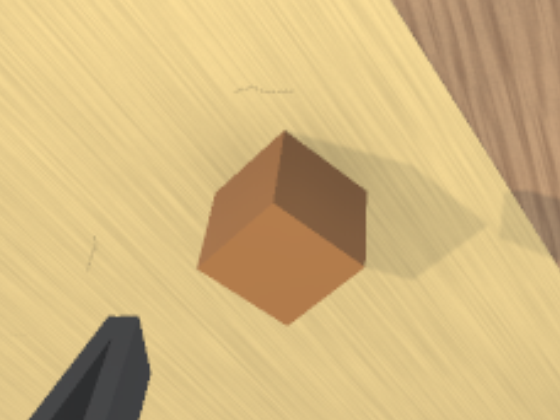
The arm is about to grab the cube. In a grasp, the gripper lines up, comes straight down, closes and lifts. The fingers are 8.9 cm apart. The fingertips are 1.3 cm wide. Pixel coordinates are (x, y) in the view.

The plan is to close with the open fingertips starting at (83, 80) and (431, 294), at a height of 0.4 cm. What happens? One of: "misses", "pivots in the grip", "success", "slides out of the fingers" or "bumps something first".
success
